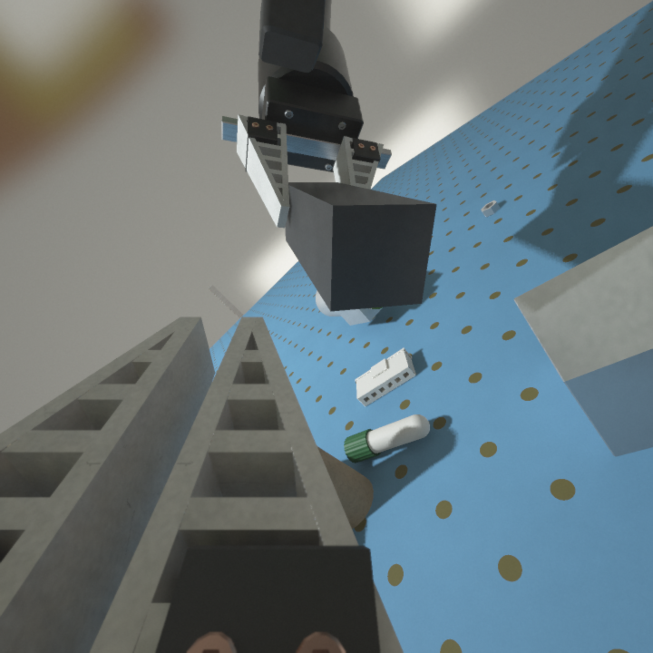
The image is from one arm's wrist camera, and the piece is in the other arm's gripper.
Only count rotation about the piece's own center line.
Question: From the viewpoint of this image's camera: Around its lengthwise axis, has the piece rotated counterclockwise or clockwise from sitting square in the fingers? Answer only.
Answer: Counterclockwise
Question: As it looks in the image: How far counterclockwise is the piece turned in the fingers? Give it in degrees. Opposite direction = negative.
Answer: +8
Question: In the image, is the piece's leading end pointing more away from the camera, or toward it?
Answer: Toward
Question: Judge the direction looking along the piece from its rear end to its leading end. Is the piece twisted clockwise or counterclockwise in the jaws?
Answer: Clockwise
